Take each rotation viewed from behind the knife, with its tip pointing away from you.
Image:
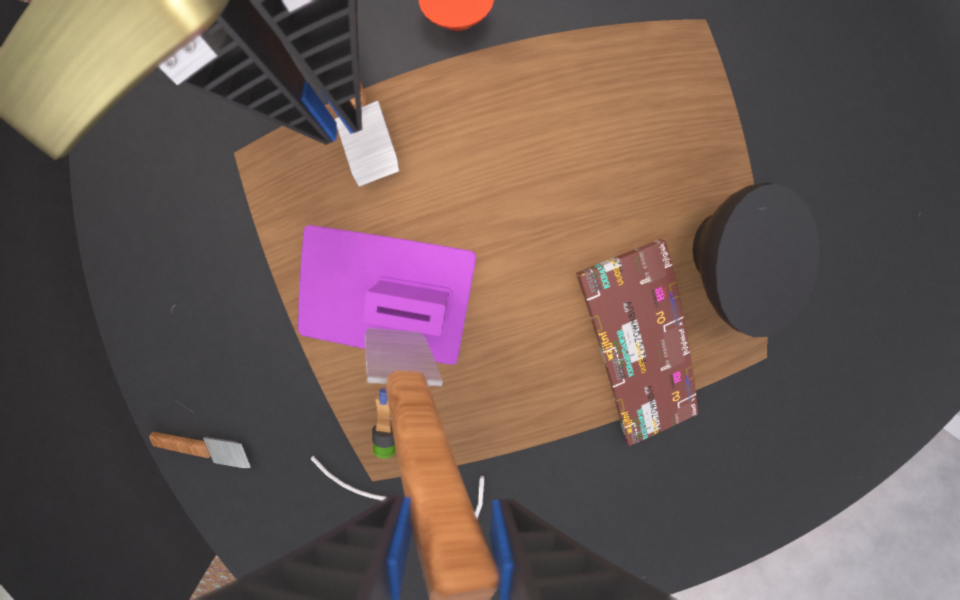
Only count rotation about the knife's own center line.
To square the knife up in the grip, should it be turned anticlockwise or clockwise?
anticlockwise
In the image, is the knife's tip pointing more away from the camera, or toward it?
away
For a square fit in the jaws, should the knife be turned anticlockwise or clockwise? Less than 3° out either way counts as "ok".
anticlockwise
